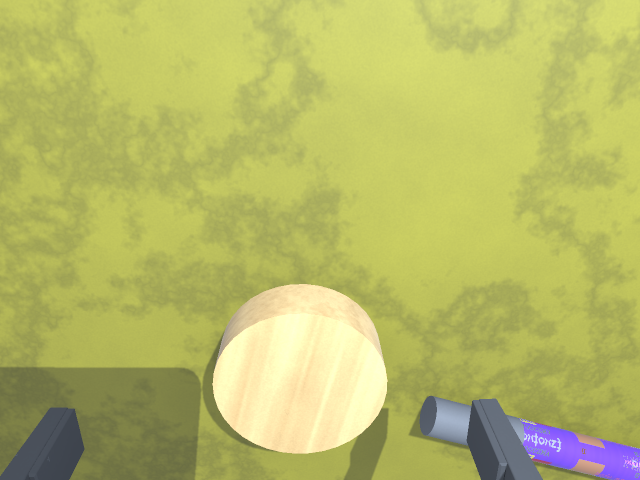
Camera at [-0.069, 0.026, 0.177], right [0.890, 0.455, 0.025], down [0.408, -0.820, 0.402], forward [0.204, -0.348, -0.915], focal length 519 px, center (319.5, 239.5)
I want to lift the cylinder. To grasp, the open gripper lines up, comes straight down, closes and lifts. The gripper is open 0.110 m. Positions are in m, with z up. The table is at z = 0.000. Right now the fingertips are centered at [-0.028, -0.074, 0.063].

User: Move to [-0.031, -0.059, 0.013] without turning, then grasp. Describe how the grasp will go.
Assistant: A finger catches its edge, and pushes it aside.

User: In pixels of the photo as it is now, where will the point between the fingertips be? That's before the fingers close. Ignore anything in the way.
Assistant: [294, 290]

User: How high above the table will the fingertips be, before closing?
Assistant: 0.013 m
